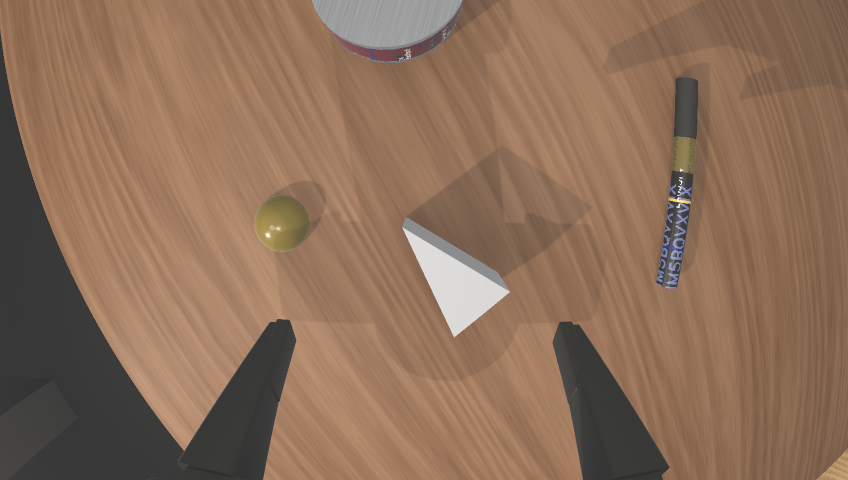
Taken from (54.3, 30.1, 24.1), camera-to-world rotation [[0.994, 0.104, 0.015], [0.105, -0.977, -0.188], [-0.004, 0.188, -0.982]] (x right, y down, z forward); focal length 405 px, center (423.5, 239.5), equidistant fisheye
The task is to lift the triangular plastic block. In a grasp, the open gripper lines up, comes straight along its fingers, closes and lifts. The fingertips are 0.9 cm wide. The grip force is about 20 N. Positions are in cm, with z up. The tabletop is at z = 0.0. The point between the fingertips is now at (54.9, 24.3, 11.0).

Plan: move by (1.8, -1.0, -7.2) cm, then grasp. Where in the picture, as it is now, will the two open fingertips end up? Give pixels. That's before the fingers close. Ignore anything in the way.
(367, 298) and (543, 298)

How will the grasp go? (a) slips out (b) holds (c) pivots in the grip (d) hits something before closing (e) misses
a
